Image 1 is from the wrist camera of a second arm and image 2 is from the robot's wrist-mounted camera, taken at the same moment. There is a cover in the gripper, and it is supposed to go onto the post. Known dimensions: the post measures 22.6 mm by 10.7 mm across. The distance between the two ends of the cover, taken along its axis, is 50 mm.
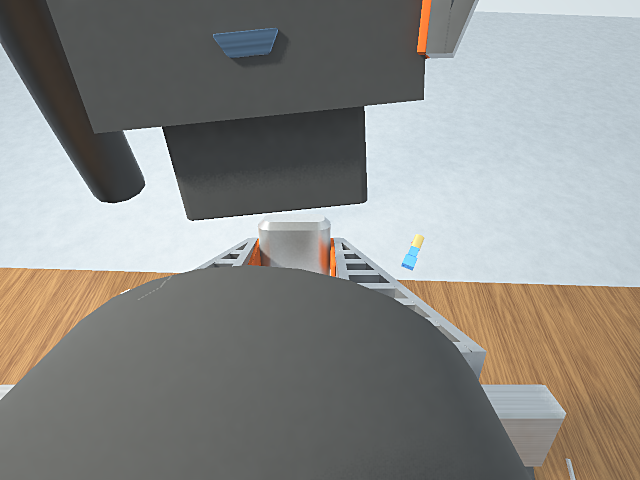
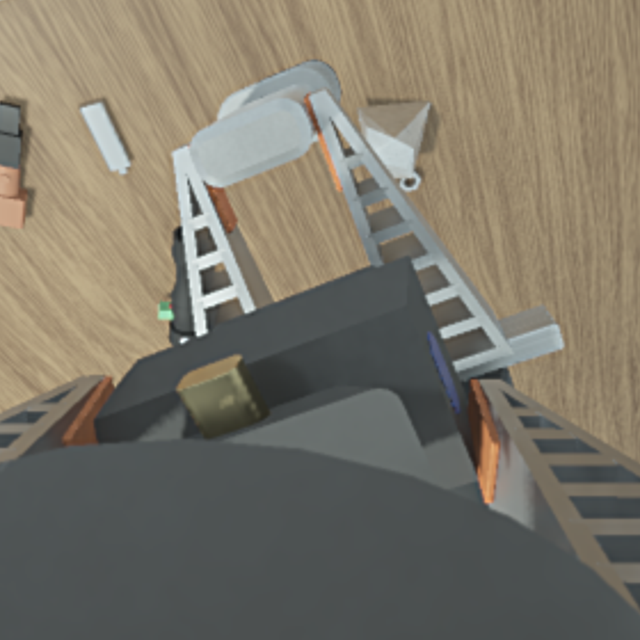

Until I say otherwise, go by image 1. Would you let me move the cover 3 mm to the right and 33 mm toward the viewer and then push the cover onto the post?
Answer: Not yet. That move goes the wrong way. Tilt the cover's rear end 5° to the right, pivoting on its leading end. Twist it 3° clockwise, as seen from its rear end. Move the cover 3 mm to the right and 33 mm away from the viewer. Then slide it straight on.
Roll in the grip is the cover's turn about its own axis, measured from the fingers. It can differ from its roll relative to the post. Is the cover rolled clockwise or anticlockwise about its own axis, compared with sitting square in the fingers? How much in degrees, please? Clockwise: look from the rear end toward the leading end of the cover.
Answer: Anticlockwise, 24°
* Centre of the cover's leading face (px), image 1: (280, 195)
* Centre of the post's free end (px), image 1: (294, 217)
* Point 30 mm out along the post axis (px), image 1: (290, 114)
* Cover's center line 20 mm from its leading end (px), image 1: (264, 82)
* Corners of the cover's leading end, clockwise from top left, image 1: (213, 190), (353, 176), (369, 203), (185, 222)
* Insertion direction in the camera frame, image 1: [0.00, 0.91, 0.41]
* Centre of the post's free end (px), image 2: (249, 145)
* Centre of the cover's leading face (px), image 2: (315, 342)
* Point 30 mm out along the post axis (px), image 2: (222, 172)
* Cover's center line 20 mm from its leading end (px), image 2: (298, 396)
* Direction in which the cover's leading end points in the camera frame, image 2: [0.10, -0.45, 0.89]
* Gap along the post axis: 17 mm
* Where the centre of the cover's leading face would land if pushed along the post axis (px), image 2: (319, 310)
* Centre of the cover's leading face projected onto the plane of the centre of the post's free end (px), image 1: (284, 273)
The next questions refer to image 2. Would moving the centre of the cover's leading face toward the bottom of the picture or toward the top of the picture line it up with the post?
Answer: Up
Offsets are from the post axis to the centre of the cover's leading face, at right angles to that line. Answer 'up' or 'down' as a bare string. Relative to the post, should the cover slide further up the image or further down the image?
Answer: up
